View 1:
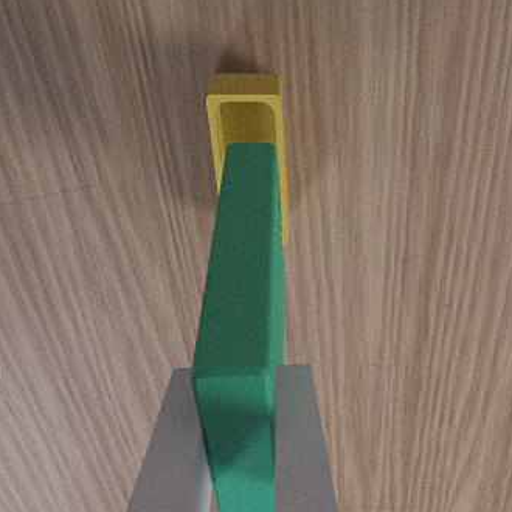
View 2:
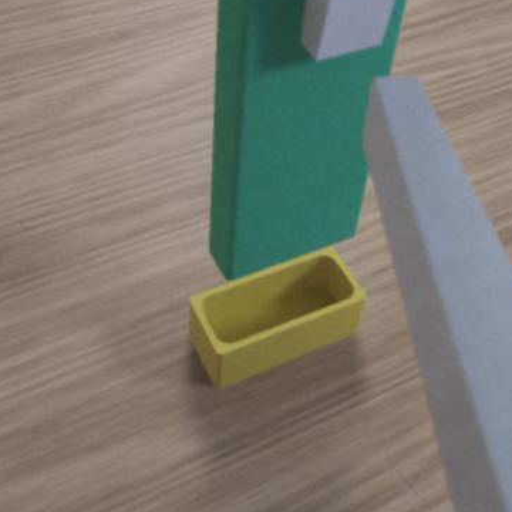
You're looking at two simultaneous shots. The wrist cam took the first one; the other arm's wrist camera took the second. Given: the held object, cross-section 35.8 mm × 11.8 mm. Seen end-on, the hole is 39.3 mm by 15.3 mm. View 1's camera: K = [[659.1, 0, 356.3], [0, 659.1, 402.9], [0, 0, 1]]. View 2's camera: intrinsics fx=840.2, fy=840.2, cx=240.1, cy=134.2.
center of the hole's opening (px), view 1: [250, 176]
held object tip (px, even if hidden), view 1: [257, 211]
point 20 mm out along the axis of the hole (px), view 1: [247, 211]
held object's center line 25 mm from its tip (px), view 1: [253, 264]
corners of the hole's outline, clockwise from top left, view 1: [212, 101], [274, 101], [282, 240], [230, 241]
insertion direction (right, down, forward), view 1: [-0.08, -0.69, 0.72]
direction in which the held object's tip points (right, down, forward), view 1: [-0.08, -0.69, 0.72]
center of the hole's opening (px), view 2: [278, 297]
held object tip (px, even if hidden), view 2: [282, 243]
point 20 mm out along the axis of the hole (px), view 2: [285, 247]
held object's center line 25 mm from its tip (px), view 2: [292, 171]
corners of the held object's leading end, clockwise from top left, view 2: [211, 250], [332, 209], [352, 236], [228, 281]
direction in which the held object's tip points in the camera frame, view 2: [-0.05, 0.73, 0.68]
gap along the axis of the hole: 18.7 mm
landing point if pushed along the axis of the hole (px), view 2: [276, 289]
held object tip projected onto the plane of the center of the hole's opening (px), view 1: [259, 178]
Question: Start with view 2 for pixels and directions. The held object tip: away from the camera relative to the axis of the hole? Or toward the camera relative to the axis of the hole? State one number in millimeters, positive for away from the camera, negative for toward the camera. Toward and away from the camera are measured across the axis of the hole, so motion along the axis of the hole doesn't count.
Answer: 2.3
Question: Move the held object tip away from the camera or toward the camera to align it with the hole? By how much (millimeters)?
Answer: toward, 2.3 mm
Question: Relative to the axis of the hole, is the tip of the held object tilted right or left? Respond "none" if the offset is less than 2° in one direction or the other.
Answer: none
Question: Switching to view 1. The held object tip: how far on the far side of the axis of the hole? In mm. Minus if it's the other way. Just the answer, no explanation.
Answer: 0.3
